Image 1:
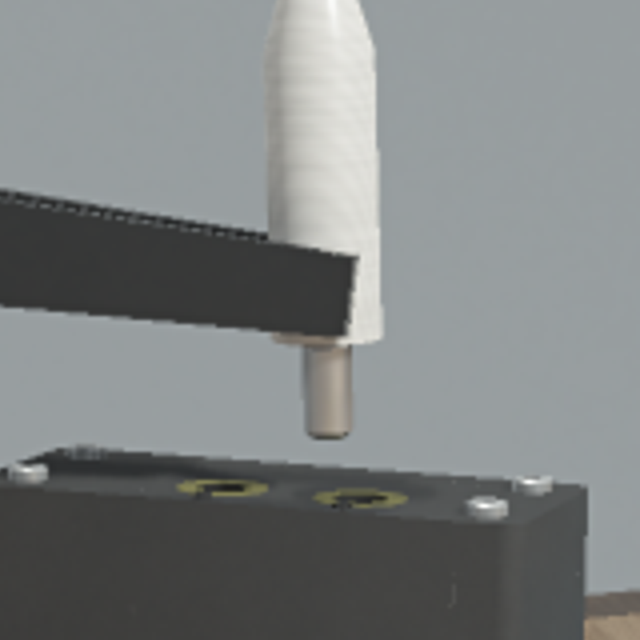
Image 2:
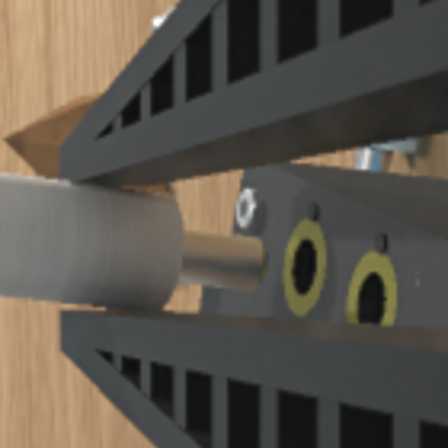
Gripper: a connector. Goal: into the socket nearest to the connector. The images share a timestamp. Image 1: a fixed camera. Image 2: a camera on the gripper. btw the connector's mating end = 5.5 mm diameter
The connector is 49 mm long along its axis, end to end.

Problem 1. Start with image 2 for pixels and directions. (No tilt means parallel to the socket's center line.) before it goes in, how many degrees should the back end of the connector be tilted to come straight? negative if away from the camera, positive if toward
-2°
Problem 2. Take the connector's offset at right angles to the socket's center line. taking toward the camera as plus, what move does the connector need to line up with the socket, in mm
-4 mm
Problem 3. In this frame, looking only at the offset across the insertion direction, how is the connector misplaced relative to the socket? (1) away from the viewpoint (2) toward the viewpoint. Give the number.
2
